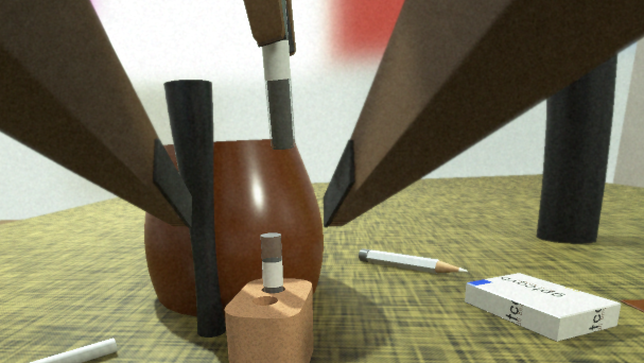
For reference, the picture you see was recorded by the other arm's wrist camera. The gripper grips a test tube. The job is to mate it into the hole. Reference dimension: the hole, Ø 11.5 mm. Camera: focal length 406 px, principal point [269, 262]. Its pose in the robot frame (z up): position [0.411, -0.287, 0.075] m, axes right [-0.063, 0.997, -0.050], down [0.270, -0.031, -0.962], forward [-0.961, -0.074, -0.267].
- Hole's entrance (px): [265, 300]
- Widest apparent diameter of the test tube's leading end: 22 px
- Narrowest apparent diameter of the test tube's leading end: 4 px
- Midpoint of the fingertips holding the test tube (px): [276, 49]
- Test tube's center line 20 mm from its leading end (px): [278, 91]
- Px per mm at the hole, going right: 2.3
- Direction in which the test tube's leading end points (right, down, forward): [0.10, 0.90, 0.42]
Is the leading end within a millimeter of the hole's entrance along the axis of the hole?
No
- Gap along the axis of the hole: 65 mm
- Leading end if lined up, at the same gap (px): [256, 149]
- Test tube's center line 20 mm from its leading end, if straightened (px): [281, 91]
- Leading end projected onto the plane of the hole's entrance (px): [289, 305]
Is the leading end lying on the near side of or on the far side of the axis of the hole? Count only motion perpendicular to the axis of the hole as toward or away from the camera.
Near side
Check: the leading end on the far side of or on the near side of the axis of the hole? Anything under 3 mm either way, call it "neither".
Near side
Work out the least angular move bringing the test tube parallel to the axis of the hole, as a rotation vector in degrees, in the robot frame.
[-2, -9, 0]
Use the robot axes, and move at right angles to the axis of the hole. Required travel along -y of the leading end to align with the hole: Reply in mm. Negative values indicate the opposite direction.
11
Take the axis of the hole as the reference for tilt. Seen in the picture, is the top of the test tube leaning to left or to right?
left
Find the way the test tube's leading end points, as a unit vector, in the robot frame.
[-0.16, 0.04, -0.99]
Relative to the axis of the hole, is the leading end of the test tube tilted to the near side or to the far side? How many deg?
9° to the far side
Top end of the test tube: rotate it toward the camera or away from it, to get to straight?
Away
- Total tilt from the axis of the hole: 10°
